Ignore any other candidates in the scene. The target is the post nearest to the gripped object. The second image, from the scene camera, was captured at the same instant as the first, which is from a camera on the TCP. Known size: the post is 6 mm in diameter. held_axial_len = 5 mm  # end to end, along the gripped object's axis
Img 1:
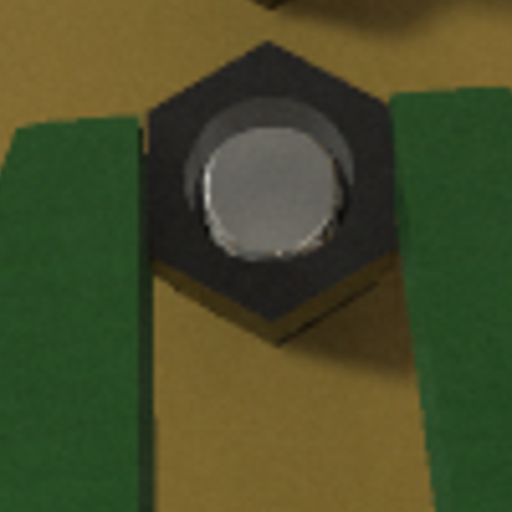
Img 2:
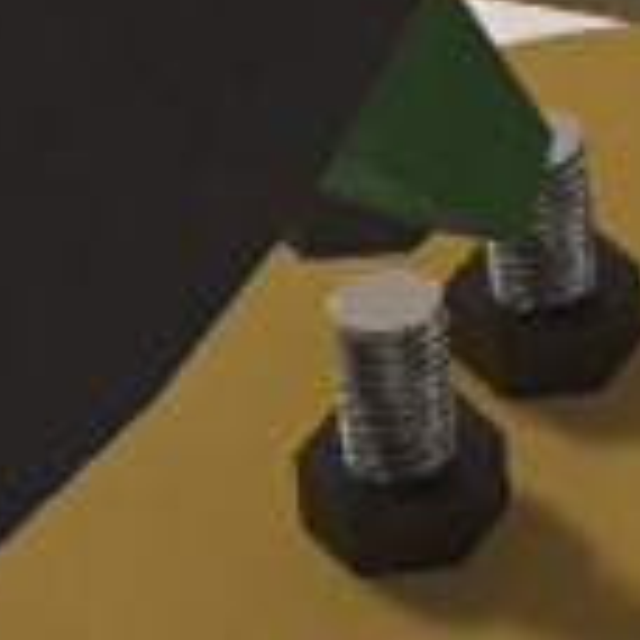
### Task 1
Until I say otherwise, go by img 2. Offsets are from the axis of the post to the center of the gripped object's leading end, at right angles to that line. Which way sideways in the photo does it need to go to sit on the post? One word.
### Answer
right
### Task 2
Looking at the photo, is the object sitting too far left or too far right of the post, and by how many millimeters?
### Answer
Too far left, 0.9 mm
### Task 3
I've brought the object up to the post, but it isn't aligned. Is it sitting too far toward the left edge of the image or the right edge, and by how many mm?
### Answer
The left edge, 0.9 mm
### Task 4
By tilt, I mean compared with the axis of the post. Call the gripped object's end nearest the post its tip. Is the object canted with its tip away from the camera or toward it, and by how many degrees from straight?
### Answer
Tip toward the camera, 3°
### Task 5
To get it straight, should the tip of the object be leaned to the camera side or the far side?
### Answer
Lean it 3° to the far side.
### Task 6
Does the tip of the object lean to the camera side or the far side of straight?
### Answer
It leans to the camera side, by 3°.
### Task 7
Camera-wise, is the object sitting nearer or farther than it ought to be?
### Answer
nearer
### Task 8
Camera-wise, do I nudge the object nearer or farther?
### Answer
farther
